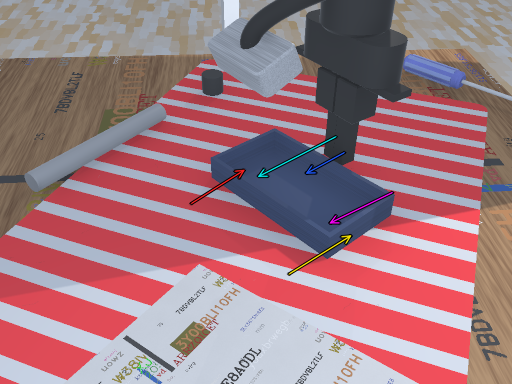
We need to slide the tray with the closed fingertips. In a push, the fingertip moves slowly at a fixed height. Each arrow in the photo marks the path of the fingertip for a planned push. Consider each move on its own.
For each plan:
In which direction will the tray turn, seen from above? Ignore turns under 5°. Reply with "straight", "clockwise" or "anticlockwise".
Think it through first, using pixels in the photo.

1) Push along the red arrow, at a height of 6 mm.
Center of mass: (297, 189)
Path: (191, 203) to (243, 170)
Looking along the push, its line passes 52 mm left of the center of mass.
Pushing on the left turns it clockwise.
Answer: clockwise

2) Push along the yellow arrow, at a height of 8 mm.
Center of mass: (297, 189)
Path: (289, 274) to (350, 235)
Looking along the push, its line passes 68 mm right of the center of mass.
Pushing on the right turns it counterclockwise.
Answer: anticlockwise

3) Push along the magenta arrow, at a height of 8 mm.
Center of mass: (297, 189)
Path: (392, 192) to (330, 222)
Looking along the push, its line passes 49 mm left of the center of mass.
Pushing on the left turns it clockwise.
Answer: clockwise
